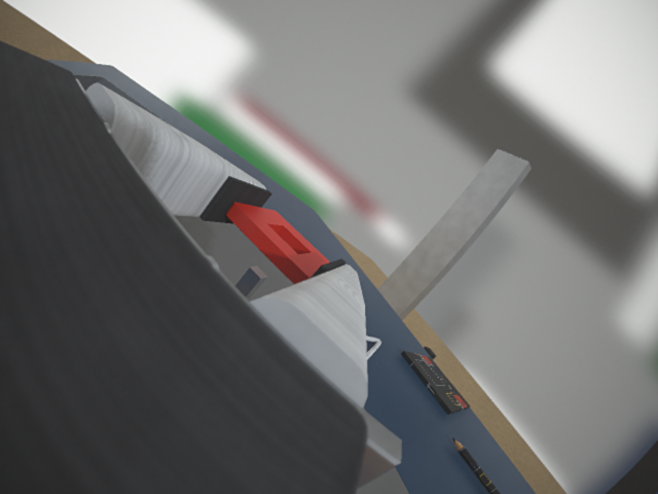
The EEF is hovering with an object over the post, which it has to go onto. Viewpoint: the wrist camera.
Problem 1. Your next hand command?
Move the object 4.2 mm closer to the camera. Then push it straight on.
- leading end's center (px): (281, 249)
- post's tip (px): (258, 272)
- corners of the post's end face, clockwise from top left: (249, 267), (257, 265), (267, 276), (260, 278)
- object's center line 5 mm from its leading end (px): (289, 239)
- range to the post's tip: 12.3 cm
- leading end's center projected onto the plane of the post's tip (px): (263, 271)
